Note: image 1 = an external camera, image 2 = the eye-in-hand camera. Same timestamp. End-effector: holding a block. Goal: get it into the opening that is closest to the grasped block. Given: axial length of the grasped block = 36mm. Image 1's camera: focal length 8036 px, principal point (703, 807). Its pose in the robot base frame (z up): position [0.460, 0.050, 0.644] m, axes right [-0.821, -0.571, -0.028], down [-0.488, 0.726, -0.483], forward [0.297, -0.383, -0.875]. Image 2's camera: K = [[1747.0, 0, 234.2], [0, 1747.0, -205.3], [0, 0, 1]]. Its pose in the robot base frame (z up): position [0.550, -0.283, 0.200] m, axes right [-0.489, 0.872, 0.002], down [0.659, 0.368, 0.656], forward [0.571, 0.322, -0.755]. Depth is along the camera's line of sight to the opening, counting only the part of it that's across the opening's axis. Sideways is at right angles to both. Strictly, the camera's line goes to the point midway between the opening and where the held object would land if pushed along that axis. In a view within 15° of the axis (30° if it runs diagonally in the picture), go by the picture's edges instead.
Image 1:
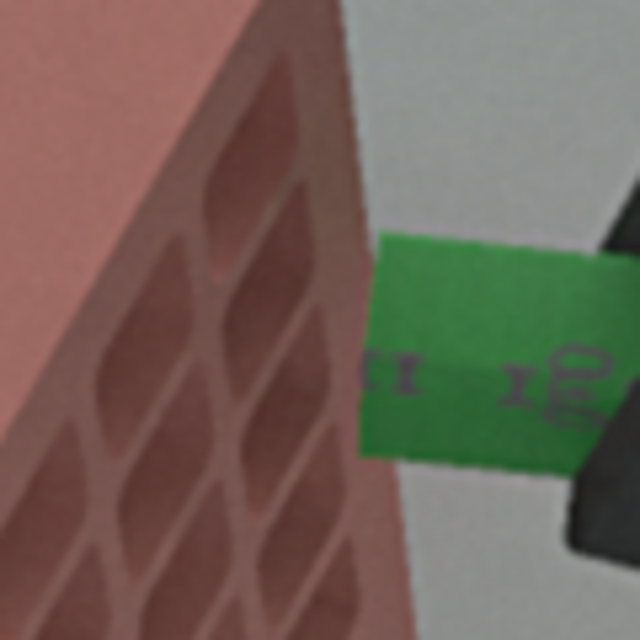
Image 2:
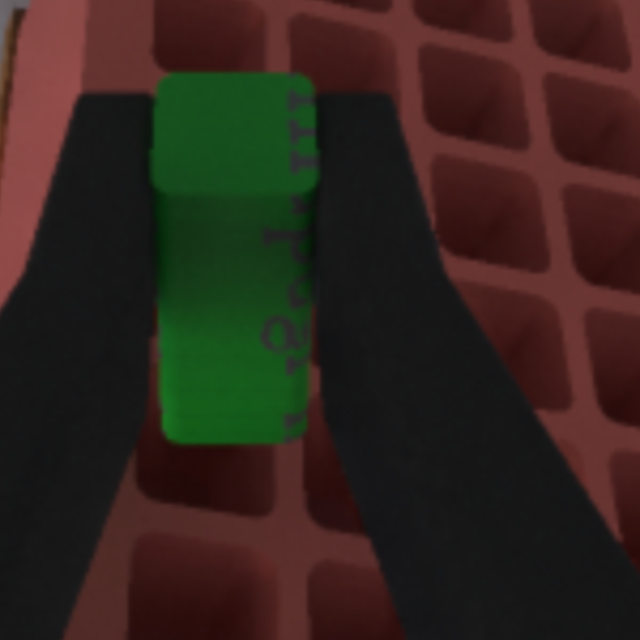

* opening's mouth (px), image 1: (269, 294)
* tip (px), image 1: (368, 344)
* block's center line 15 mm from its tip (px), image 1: (557, 364)
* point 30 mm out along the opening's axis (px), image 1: (612, 424)
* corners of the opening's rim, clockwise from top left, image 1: (304, 168), (317, 272), (234, 418), (218, 316)
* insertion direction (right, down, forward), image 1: [-0.91, -0.35, 0.23]
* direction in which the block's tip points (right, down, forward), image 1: [-0.99, -0.11, 0.00]
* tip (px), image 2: (234, 379)
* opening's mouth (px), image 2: (206, 438)
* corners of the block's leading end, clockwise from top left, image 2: (165, 320), (303, 320), (308, 443), (161, 443)
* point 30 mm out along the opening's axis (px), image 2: (311, 280)
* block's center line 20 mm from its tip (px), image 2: (234, 250)
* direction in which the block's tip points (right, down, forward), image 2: [0.00, 0.80, 0.60]
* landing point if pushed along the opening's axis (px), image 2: (206, 422)
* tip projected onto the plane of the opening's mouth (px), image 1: (270, 306)
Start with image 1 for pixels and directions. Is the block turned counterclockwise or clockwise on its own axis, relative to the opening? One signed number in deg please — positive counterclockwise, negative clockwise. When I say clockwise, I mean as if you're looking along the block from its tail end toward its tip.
-0.9
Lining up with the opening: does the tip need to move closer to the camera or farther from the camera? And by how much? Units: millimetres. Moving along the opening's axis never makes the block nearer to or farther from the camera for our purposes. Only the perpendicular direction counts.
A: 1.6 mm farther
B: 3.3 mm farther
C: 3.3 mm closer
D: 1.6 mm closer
D
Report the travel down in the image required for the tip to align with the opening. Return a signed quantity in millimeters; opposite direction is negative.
-0.9
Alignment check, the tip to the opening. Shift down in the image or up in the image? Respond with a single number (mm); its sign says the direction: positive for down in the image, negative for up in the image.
-0.9
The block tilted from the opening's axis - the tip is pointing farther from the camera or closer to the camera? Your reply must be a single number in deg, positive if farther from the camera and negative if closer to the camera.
-13.4
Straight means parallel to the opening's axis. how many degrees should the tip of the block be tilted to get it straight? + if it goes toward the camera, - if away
-13.4°
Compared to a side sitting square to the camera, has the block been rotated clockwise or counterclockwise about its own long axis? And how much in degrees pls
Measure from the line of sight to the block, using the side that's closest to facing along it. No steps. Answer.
31.8° clockwise
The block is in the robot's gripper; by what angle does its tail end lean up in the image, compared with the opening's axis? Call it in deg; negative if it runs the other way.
14.7
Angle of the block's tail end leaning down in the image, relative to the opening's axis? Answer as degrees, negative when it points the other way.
-14.7
